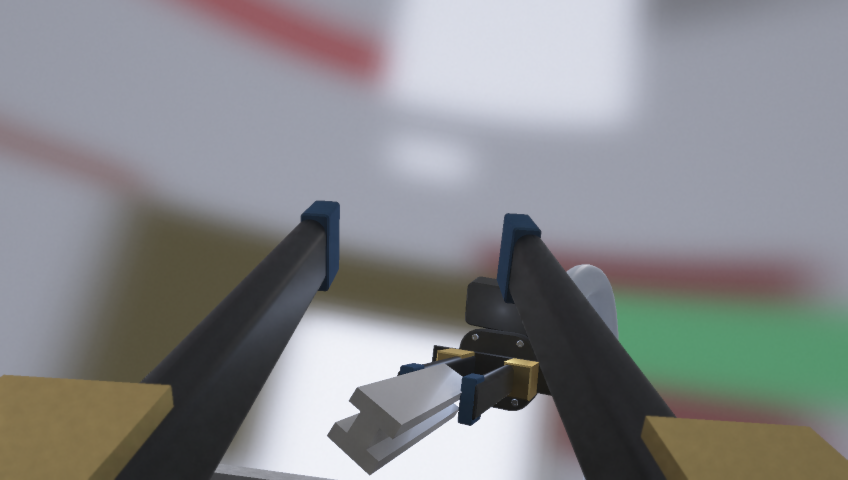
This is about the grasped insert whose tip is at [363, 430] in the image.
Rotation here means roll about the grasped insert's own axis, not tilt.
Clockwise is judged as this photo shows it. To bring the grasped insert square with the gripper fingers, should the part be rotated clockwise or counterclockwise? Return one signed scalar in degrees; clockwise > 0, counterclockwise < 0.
-26
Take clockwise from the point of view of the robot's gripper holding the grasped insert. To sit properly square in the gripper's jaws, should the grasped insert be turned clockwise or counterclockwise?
clockwise
